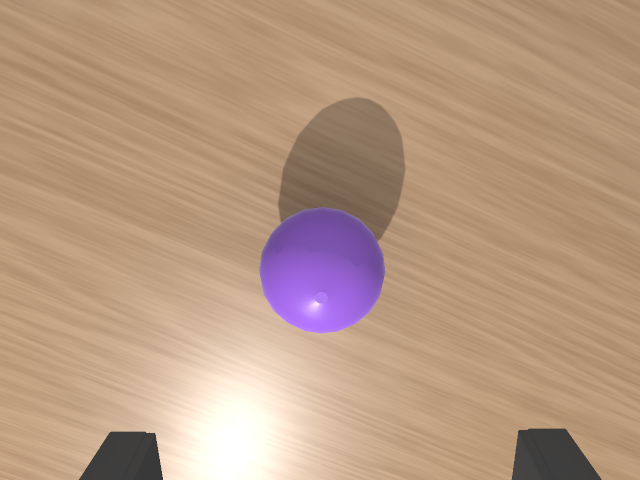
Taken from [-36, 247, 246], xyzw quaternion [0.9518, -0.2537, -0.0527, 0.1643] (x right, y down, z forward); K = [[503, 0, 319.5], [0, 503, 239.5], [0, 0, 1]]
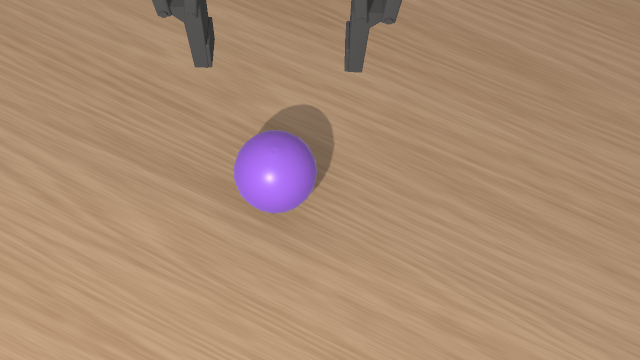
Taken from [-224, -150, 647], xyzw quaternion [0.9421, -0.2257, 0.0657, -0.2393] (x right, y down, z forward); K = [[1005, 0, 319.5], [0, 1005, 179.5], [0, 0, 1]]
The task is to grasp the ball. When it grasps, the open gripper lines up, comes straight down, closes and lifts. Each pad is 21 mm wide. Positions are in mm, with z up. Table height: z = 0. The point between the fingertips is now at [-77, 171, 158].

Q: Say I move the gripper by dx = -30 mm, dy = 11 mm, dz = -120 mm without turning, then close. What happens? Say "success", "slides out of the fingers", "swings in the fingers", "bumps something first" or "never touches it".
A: bumps something first

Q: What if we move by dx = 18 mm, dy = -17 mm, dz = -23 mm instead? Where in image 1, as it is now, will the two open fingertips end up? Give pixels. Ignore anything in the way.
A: [277, 421] and [569, 419]

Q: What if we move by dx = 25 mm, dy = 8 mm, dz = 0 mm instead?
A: [235, 396] and [611, 392]
